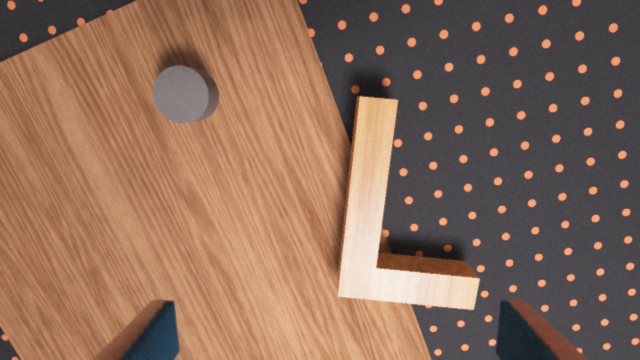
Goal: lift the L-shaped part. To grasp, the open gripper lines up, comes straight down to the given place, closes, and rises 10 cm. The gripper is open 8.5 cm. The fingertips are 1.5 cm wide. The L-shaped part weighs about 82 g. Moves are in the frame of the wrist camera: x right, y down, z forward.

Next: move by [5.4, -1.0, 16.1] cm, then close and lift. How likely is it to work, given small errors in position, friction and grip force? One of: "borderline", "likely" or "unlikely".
borderline

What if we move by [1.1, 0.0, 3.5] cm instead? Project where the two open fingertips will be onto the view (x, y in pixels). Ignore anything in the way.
[245, 288] and [484, 288]

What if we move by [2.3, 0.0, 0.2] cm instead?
[264, 322] and [580, 323]
